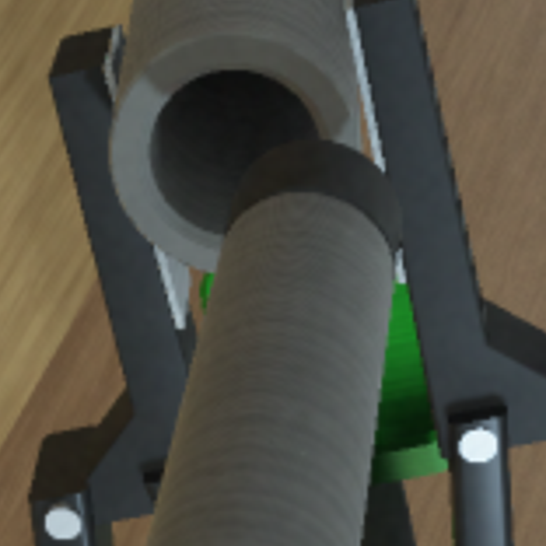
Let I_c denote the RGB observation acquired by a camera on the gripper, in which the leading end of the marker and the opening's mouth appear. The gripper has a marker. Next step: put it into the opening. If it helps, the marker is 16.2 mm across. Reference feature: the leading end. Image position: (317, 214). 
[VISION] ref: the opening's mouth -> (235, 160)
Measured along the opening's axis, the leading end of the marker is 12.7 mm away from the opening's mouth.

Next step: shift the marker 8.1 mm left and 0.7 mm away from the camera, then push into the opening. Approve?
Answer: Not yet. Tilt the marker's rear end 5.8° right and 3.0° toward the camera, pivoting on its leading end. Then make that move, and slide it straight in.
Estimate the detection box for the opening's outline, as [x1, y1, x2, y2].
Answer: [149, 74, 321, 241]
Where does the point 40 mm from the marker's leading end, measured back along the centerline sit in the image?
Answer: (269, 467)
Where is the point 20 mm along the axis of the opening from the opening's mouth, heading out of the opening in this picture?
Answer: (229, 256)
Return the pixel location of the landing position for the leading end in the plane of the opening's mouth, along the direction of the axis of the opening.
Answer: (316, 156)
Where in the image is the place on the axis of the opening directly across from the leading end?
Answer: (232, 219)
